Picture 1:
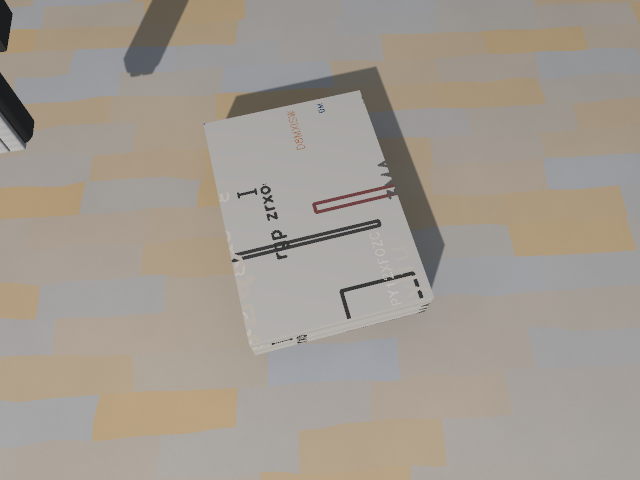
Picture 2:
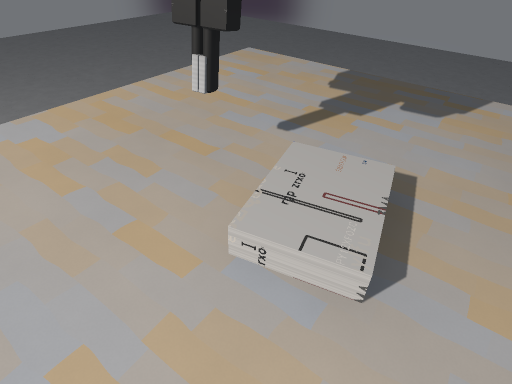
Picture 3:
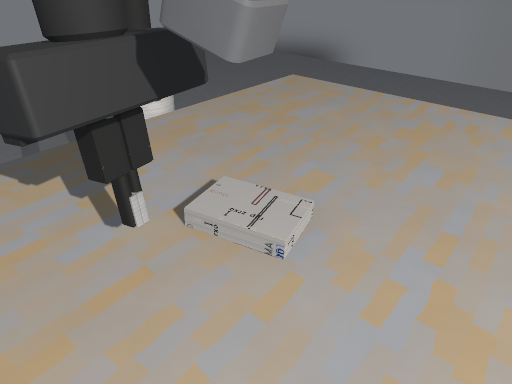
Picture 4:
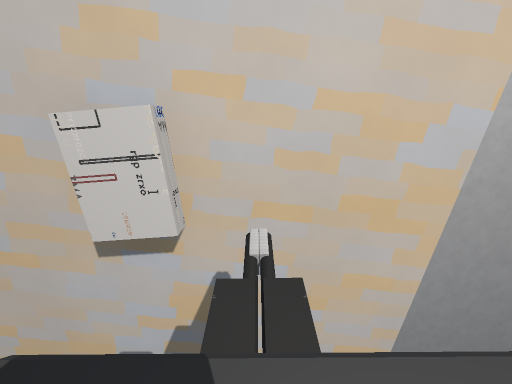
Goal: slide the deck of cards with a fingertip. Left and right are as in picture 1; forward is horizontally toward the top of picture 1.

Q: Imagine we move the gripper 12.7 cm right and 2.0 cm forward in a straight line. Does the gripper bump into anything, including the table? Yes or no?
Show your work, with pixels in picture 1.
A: Path of the gripper's tip: (13, 135) to (392, 85)
Height above the table: 4.3 cm to 4.3 cm
Nothing is in the way.
Answer: No
